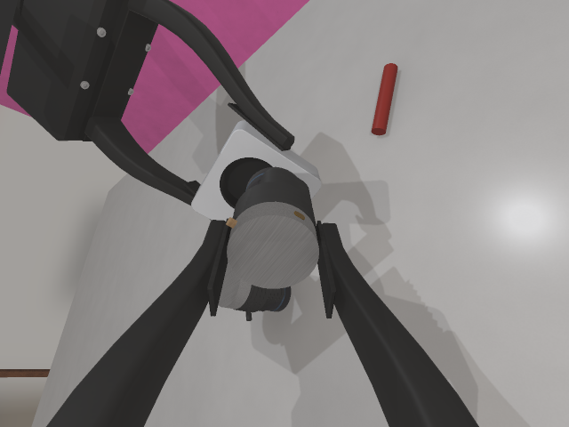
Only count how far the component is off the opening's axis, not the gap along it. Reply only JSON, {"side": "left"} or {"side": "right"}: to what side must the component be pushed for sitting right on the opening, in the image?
{"side": "left"}

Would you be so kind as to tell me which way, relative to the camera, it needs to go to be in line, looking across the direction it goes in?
Away from the camera

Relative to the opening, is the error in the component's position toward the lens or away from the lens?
Toward the lens

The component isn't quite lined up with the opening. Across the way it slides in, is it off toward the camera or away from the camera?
toward
